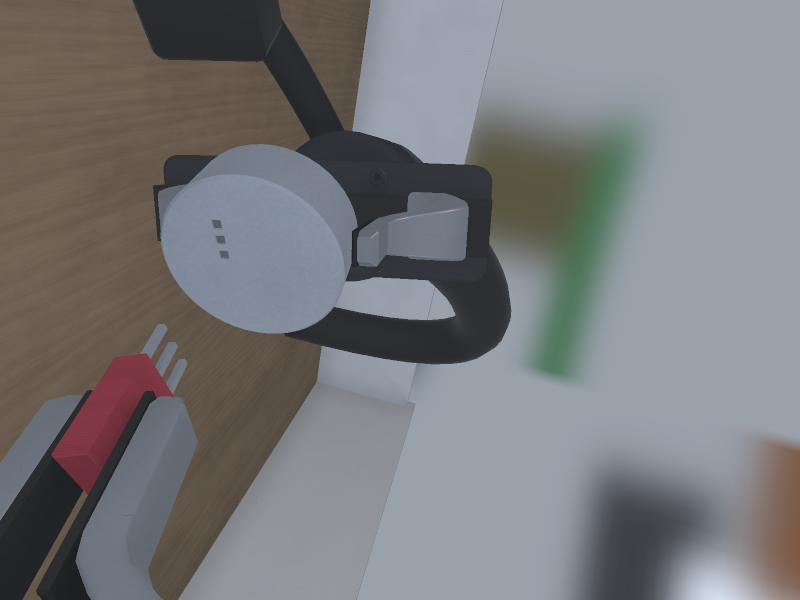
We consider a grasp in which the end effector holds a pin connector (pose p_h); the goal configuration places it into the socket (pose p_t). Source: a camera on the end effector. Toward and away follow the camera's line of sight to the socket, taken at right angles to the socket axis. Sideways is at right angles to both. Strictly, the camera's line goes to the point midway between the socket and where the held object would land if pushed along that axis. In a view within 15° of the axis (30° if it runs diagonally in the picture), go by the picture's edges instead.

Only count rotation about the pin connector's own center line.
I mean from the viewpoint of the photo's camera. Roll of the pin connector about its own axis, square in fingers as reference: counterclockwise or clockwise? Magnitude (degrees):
11° counterclockwise
